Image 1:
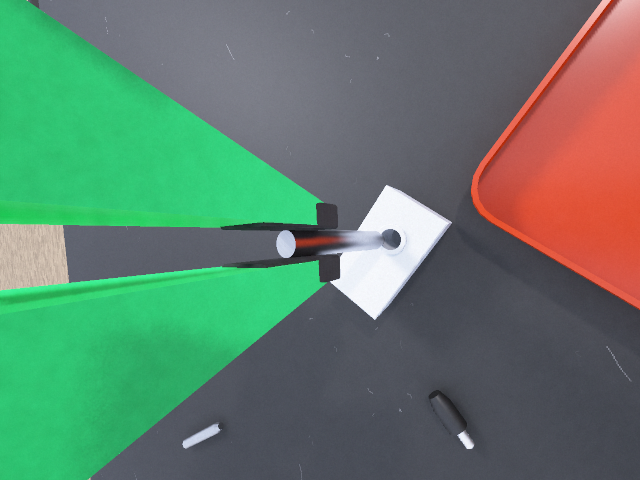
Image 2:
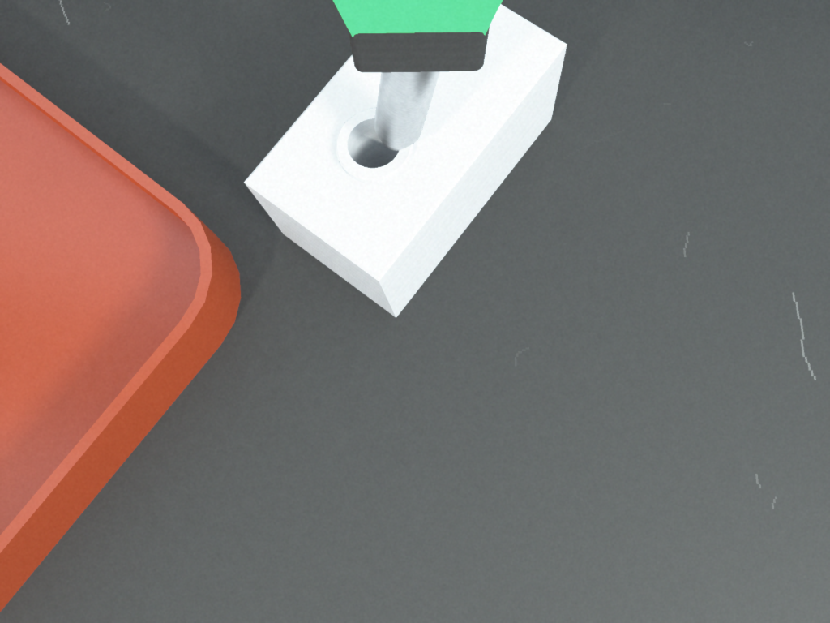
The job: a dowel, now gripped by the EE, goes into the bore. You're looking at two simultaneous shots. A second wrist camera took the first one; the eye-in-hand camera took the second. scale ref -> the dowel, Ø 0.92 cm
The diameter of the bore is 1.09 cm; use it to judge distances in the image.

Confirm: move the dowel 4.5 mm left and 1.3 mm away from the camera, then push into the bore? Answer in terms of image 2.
No. Swing the dowel's back end 10.3 degrees left and 5.8 degrees away from the camera, pivoting on its tip. Then make that move, and push it straight in.
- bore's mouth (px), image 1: (390, 239)
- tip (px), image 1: (379, 239)
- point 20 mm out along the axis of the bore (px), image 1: (378, 242)
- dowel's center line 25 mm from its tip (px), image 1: (352, 241)
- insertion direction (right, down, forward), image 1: [0.48, -0.07, 0.87]
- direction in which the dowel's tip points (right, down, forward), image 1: [0.65, -0.02, 0.76]
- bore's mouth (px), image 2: (373, 143)
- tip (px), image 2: (395, 136)
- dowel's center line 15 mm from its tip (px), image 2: (403, 101)
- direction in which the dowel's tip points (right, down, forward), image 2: [-0.12, 0.18, 0.98]
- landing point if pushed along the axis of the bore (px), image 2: (397, 142)
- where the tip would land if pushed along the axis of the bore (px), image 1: (381, 239)
